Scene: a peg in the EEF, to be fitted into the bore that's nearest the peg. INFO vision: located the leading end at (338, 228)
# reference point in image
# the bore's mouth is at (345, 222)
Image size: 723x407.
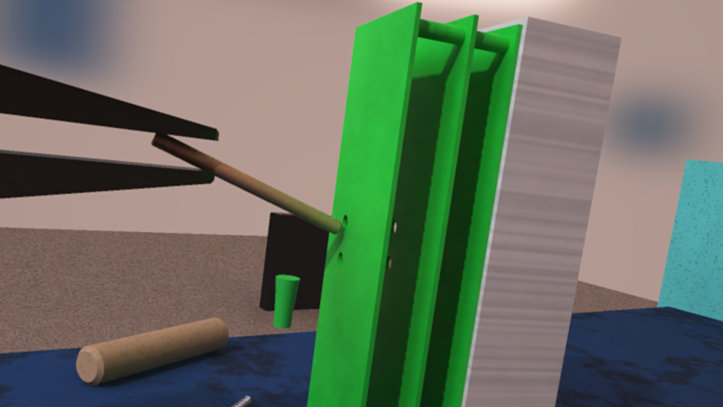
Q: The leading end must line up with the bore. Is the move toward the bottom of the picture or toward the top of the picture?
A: up
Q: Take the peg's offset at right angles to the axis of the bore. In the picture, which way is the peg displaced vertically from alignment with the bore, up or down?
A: Down
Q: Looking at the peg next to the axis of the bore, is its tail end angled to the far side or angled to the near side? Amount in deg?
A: 2° to the near side
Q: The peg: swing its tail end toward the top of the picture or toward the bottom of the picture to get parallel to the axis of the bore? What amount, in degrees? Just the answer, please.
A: 20° down
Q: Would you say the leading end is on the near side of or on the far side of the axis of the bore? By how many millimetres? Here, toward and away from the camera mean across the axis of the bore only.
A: 0.1 mm to the far side
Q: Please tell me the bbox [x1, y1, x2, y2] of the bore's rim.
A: [342, 214, 347, 230]
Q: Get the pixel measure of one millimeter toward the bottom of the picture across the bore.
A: 3.0
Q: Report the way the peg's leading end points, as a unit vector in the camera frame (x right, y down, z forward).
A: [0.84, 0.41, 0.35]
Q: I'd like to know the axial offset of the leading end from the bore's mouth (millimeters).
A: 1.9
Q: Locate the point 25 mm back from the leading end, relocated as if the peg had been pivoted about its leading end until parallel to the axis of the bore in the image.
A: (265, 221)
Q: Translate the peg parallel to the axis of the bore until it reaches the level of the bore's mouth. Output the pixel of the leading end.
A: (344, 228)
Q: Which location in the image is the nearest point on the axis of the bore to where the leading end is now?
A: (339, 222)
